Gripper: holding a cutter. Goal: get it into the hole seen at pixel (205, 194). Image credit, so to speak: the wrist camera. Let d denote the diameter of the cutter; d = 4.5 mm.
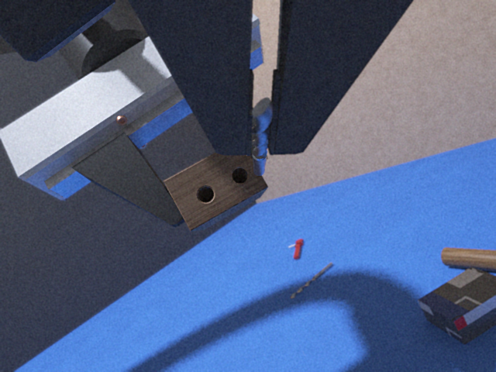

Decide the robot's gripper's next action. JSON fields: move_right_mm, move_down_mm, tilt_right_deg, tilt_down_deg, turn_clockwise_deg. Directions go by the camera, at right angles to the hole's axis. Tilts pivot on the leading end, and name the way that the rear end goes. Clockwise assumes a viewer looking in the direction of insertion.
{"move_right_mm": -20.7, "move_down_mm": 9.5, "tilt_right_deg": 3, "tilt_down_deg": 0, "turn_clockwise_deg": 0}
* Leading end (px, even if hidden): [259, 170]
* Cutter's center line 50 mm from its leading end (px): [260, 134]
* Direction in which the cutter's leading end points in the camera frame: [0.03, 0.12, 0.99]
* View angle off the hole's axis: 8°
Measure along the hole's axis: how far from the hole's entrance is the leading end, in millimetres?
Can't tell exactly from nearly end-on: about 0 to 4 mm. A look from the side would settle it.
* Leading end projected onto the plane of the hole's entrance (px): [259, 170]
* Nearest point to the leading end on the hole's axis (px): [205, 194]
